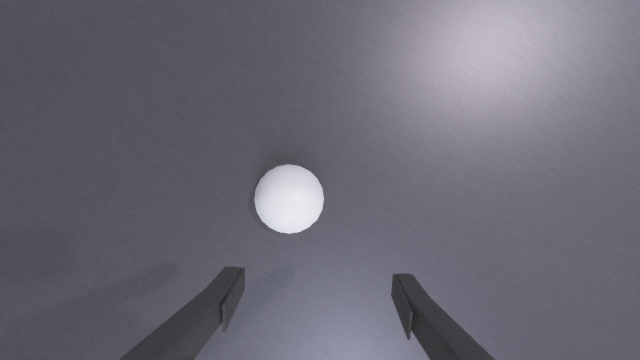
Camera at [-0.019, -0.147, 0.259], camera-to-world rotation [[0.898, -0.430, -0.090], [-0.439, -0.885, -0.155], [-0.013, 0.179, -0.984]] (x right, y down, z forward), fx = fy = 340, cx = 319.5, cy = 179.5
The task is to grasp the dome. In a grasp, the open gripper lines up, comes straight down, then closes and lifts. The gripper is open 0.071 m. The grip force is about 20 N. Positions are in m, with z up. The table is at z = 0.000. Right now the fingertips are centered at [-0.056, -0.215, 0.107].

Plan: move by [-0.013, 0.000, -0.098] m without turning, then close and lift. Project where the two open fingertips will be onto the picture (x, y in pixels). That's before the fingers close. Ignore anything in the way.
[259, 225] and [351, 229]

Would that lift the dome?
No
